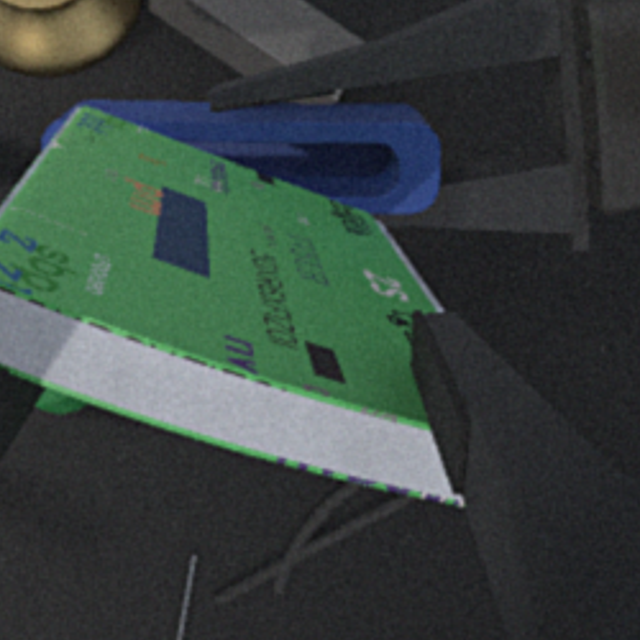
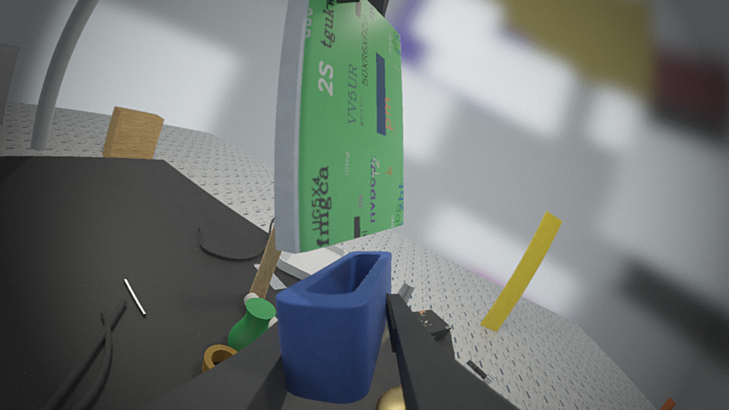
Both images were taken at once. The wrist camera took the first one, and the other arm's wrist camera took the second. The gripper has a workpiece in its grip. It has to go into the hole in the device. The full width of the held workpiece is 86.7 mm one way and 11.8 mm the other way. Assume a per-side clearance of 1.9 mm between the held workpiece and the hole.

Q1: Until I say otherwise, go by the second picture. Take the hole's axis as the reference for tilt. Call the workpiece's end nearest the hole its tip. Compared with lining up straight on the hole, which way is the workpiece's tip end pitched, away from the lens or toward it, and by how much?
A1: Away from the lens, 6°
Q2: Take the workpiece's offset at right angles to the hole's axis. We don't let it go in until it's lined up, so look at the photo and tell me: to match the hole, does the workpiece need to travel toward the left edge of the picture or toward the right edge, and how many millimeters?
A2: Toward the left edge, 1.2 mm
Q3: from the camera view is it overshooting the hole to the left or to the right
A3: to the right
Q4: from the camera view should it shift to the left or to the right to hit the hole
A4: to the left
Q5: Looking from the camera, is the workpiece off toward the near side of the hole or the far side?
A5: Far side
